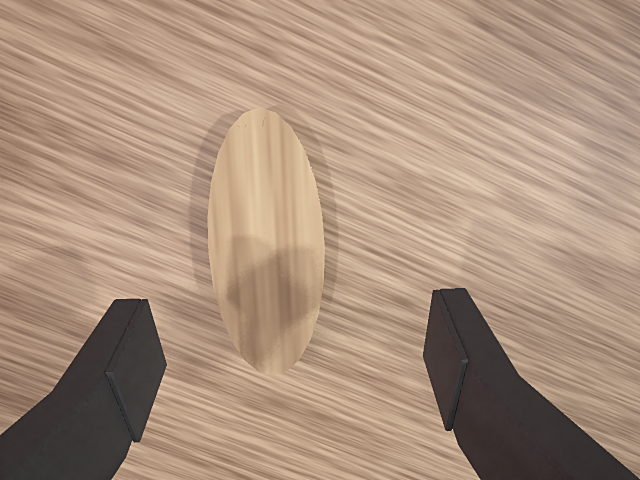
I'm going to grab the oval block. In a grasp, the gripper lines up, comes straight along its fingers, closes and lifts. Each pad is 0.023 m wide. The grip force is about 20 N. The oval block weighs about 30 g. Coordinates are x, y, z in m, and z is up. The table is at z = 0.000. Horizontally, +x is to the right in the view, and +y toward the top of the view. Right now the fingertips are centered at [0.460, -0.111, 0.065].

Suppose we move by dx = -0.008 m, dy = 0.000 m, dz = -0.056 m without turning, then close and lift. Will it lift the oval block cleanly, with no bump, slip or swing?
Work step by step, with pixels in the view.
Open fingertips: [187, 271] and [367, 265]
Their height above the table: 0.008 m
Way in: clear.
The fingers overlap it by 0.011 m from their tips.
Width at the pads: 0.042 m
Once gripped, the pads press on it head-on.
Weight: about 30 g
Center of mass: [268, 245]
The pads can hold that.
Answer: Yes.

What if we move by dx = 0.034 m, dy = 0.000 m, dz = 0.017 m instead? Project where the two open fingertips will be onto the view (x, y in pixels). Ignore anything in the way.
[283, 363] and [595, 352]

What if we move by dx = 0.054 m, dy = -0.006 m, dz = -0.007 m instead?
[361, 340] and [609, 331]

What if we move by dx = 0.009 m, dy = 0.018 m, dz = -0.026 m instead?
[213, 245] and [438, 238]

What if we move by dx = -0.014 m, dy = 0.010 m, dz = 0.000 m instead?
[101, 297] and [375, 288]
